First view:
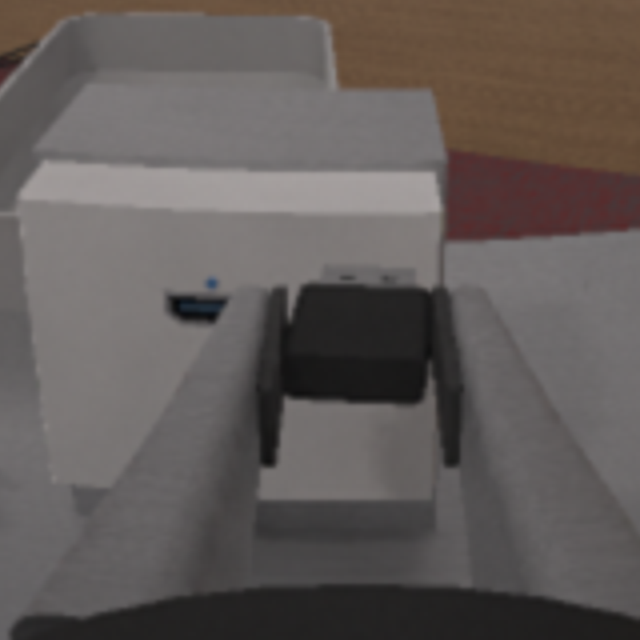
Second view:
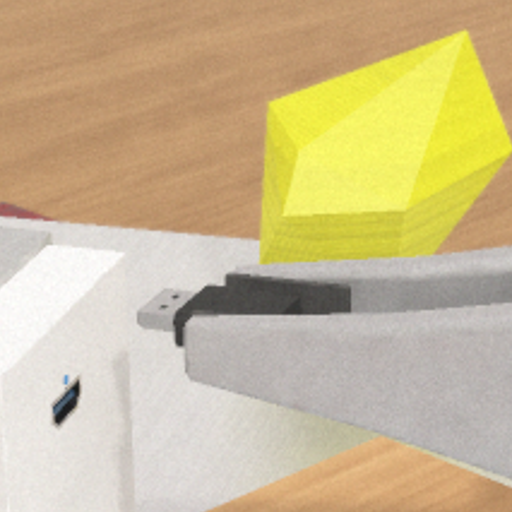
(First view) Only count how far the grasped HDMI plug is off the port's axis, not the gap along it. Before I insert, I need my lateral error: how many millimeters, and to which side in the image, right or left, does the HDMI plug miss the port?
23.8 mm, right
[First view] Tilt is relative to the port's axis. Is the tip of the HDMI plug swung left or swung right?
It's swung right.
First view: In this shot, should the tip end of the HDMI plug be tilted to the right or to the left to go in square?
It should be tilted to the left.
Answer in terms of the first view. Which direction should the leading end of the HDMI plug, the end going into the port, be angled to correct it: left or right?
left
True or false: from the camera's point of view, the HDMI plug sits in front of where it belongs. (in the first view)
True
